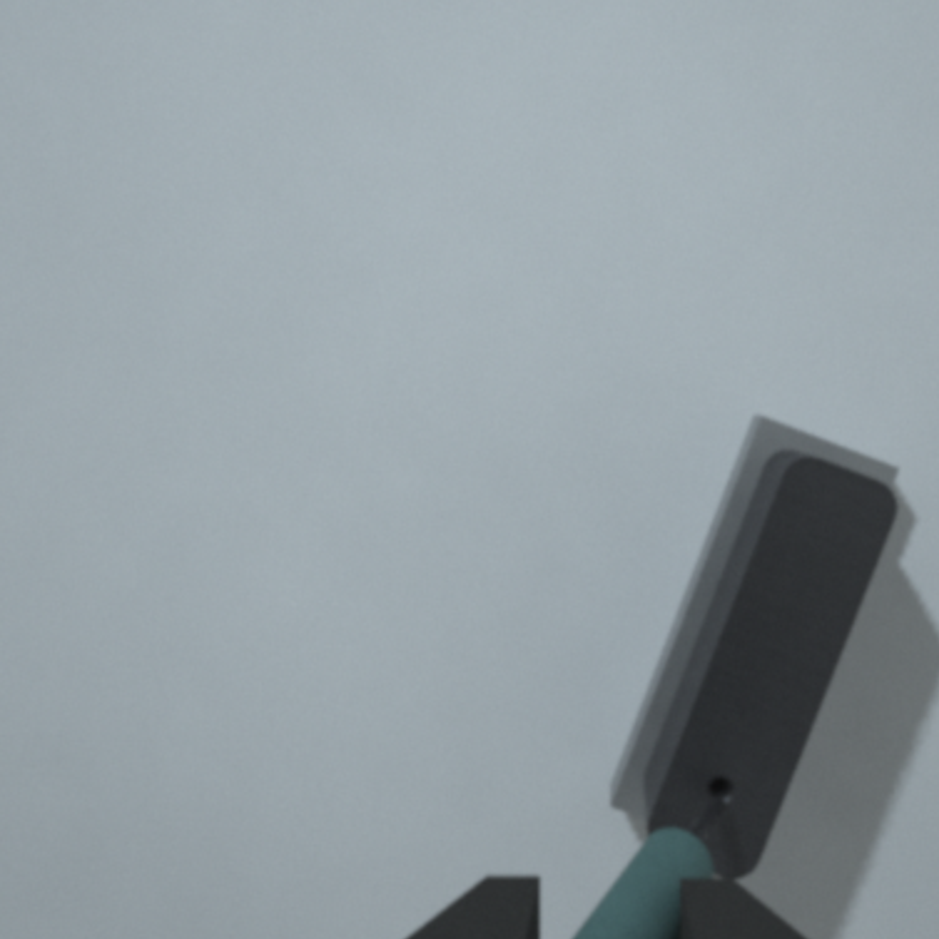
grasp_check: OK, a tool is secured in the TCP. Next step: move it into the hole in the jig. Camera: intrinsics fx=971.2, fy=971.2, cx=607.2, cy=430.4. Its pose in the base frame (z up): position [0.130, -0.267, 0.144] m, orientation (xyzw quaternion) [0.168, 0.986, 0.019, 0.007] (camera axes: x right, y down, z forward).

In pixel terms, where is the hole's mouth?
[720, 789]

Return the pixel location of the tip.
[721, 795]

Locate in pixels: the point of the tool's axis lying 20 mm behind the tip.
[675, 867]

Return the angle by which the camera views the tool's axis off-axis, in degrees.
26

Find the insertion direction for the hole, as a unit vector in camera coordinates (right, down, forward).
[0.01, -0.04, 1.00]

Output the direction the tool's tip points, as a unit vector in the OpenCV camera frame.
[0.35, -0.03, 0.93]

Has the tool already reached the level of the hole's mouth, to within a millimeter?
yes

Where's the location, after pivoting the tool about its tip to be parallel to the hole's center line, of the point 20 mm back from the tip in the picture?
[742, 874]

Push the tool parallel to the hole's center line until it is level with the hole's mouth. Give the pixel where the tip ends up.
[721, 795]

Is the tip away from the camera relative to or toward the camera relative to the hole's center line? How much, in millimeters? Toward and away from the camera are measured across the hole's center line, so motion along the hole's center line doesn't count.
0.7 mm away

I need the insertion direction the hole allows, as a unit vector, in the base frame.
[0.00, 0.00, -1.00]

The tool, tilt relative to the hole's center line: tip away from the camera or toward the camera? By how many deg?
6 degrees away

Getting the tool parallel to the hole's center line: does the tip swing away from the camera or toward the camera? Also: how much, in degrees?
6 degrees toward

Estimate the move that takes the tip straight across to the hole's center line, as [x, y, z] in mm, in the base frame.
[-0.1, -0.7, 0.0]

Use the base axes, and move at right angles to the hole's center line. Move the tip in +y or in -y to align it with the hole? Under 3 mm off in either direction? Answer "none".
none

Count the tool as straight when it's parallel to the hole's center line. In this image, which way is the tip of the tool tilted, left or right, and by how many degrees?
Right, 20 degrees

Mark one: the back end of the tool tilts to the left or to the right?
left
